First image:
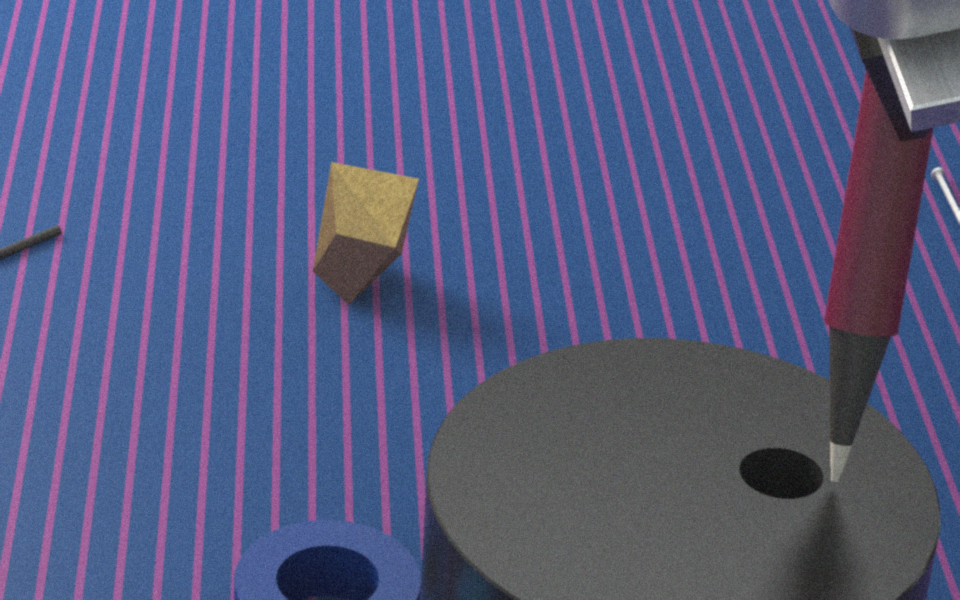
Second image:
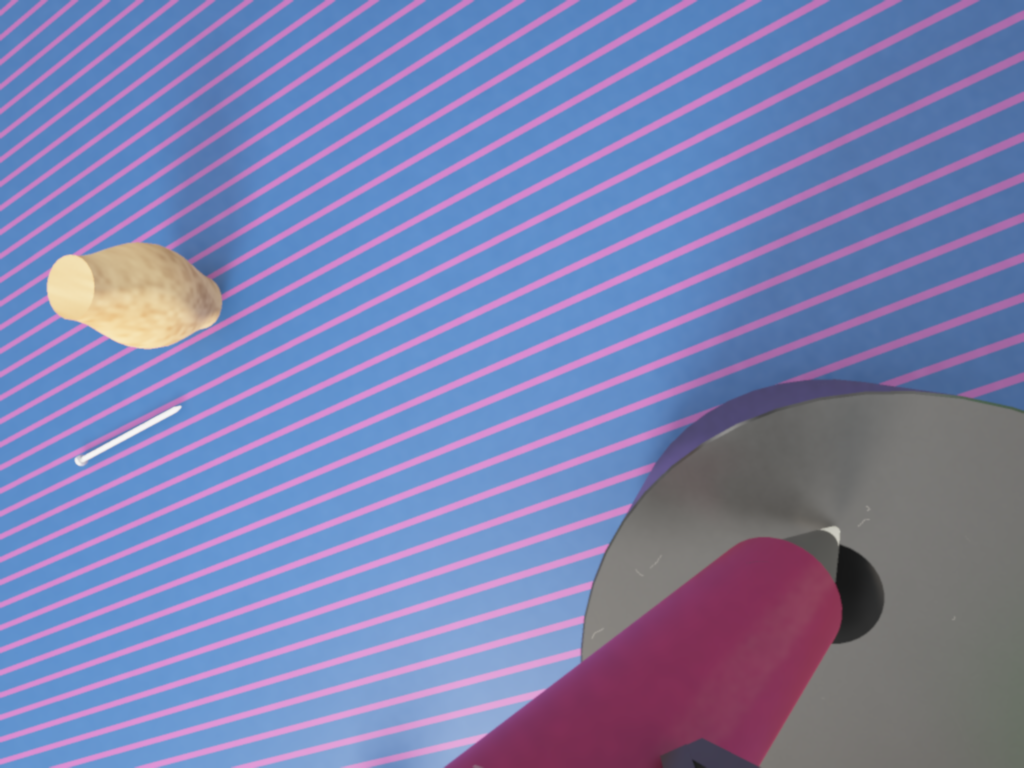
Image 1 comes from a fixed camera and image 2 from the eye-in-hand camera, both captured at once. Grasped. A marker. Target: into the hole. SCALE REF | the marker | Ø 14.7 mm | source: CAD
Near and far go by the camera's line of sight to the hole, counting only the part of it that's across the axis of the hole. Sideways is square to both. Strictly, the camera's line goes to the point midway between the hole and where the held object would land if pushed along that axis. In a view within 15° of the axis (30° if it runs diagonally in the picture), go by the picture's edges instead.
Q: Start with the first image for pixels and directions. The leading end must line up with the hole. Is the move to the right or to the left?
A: Left

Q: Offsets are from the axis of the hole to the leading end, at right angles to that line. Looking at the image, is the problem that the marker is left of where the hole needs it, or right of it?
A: It's right of it.

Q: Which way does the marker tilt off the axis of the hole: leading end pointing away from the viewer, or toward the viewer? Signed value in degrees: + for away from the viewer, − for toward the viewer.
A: -21

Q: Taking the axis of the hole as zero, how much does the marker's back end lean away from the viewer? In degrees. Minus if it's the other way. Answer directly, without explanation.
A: +21

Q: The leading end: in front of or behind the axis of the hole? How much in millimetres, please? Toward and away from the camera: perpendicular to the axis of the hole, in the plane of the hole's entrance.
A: 2.1 mm in front

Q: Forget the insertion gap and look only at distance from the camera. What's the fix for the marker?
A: Move it away from the camera.
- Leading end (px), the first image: (834, 480)
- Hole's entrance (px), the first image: (781, 473)
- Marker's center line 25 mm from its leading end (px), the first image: (855, 361)
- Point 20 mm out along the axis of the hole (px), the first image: (793, 392)
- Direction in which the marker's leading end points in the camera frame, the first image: [-0.13, 0.97, 0.21]
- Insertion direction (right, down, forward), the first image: [-0.05, 0.84, 0.54]
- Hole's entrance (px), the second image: (825, 592)
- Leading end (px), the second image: (834, 530)
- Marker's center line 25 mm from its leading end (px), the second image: (791, 579)
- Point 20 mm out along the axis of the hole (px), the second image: (851, 645)
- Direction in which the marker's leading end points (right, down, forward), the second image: [0.63, -0.06, 0.77]
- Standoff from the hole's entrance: 1.9 mm
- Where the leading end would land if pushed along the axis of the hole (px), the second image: (832, 527)
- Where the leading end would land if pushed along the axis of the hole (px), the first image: (833, 488)

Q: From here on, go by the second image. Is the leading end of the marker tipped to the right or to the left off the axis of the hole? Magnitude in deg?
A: 19° right

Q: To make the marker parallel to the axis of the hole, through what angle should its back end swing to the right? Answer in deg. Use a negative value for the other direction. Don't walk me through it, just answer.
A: +19
